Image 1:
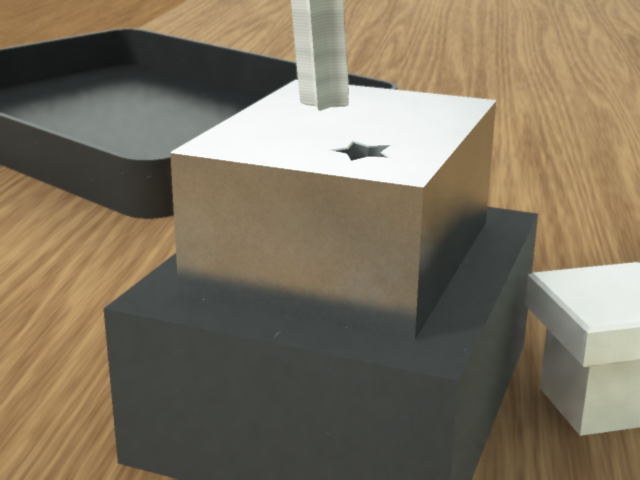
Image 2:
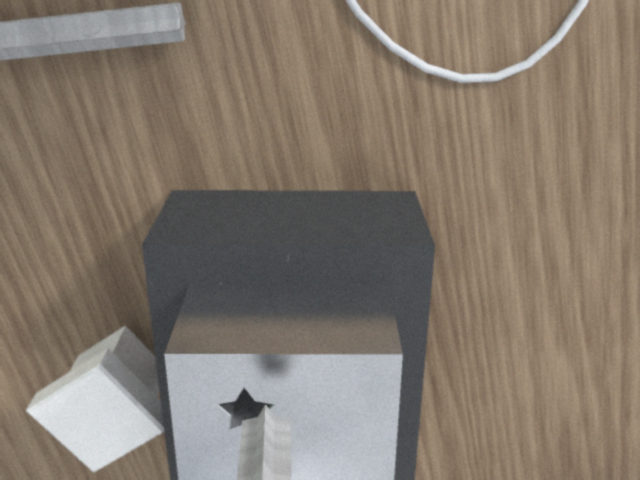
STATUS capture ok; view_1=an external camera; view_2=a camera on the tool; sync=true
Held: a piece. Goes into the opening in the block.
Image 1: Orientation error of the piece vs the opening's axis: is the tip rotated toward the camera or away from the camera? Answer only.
away
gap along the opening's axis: 11.8 mm
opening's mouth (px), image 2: (245, 412)
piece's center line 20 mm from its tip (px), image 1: (320, 13)
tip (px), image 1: (327, 103)
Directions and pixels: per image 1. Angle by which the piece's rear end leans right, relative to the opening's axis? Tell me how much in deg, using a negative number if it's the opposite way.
-5
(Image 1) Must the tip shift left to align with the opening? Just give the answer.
no
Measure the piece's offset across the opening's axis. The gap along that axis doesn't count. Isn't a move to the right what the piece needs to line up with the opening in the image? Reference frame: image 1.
Yes
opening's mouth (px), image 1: (362, 150)
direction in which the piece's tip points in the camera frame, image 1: [0.07, 0.88, 0.46]
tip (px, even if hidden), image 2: (266, 424)
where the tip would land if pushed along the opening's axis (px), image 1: (326, 154)
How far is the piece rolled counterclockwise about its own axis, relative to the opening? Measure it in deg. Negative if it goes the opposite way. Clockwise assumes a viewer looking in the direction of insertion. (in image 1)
+2
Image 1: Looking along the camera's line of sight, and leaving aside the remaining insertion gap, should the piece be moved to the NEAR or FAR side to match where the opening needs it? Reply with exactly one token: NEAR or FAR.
FAR
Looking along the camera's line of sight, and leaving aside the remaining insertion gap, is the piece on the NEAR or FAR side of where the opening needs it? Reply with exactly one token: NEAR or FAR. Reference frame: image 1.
NEAR
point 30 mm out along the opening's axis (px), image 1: (366, 17)
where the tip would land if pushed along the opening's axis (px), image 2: (270, 393)
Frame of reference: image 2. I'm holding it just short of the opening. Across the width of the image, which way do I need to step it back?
To the left.
